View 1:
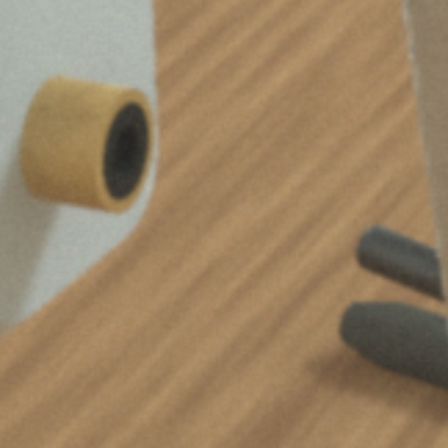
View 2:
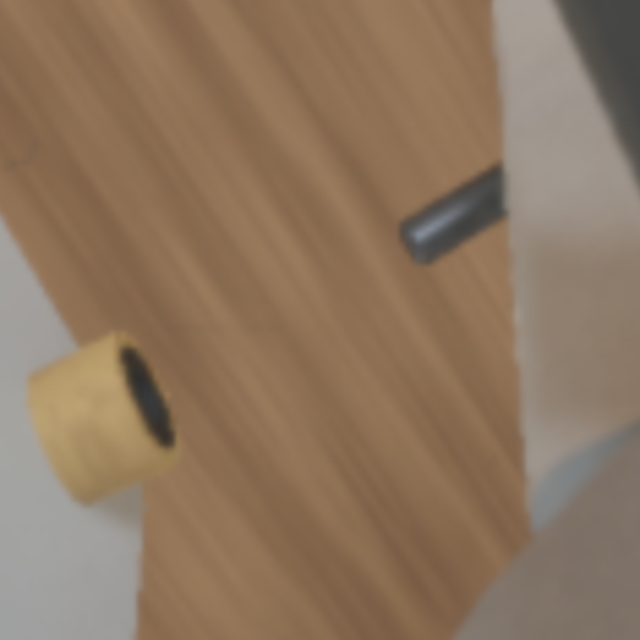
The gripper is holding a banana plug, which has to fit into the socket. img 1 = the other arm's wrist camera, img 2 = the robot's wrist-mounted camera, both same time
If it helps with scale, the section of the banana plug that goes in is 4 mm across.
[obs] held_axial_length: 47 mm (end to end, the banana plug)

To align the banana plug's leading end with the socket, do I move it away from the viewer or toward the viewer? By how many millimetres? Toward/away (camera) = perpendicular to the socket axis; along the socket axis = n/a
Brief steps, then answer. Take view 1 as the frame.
View 1: tip at [362, 243], socket at [125, 151]
View 2: tip at [407, 247], socket at [147, 397]
Let g be the gap along the axis, d the offset away from view 1's camera, and s the offset downward in view 1
s ≈ 4.1 mm
In view 1 it looks 20.6 mm out along the axis: 0.9 g + 0.43 d = 20.6
In view 2 it looks -1.7 mm across the axis (down is positive): -1.0 d + 0.01 s = -1.7
Solving: g = 22.1 mm, d = 1.7 mm
Answer: toward, 1.7 mm
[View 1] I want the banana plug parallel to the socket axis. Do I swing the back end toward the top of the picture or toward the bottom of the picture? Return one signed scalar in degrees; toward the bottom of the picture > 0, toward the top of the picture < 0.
-12
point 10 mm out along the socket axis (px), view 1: [232, 170]
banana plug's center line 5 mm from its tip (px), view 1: [416, 265]
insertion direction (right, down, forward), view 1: [-0.94, -0.18, 0.29]
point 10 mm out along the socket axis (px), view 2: [267, 339]
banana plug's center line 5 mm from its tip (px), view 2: [462, 214]
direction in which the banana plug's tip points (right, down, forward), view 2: [-0.85, 0.49, -0.20]
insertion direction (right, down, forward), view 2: [-0.90, 0.43, 0.03]
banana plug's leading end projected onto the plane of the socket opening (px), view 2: [151, 370]
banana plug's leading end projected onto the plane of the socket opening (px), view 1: [126, 200]
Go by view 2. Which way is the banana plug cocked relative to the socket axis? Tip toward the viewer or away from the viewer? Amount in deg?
toward, 12°
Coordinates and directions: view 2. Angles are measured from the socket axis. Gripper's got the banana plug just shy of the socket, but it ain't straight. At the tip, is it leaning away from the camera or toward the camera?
Toward
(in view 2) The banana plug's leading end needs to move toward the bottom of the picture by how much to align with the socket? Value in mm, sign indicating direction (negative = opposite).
1.7
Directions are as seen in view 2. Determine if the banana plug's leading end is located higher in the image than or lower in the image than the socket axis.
higher
